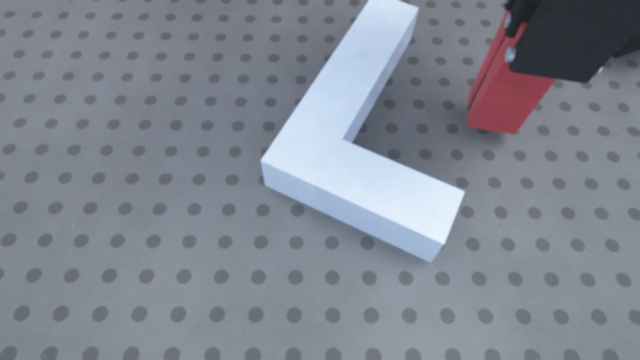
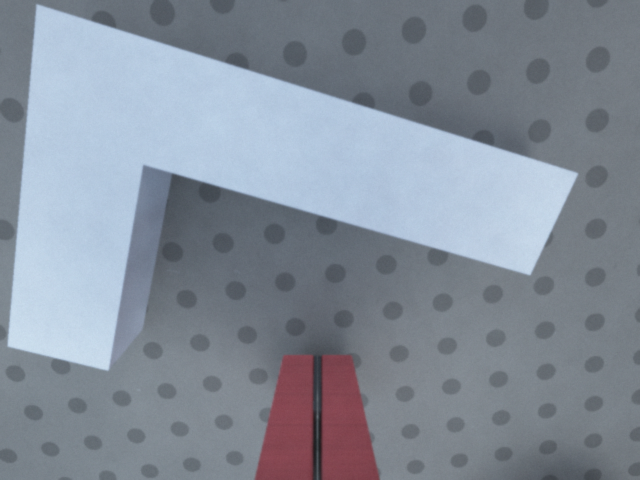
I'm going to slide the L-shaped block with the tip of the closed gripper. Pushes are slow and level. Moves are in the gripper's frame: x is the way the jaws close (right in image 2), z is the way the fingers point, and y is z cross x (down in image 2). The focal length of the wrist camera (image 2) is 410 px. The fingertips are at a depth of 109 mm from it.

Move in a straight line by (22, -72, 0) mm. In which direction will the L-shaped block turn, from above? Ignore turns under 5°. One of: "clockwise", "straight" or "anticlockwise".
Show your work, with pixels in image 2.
The push goes from (317, 388) to (420, 104).
In image 2, it goes mostly up.
The center of mass is at (237, 181).
The push's line passes right of the center of mass.
Pushing up, right of the center of mass, turns it counterclockwise.
Answer: anticlockwise

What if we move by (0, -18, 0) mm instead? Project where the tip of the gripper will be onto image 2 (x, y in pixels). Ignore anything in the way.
(317, 328)

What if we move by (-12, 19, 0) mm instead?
(275, 447)
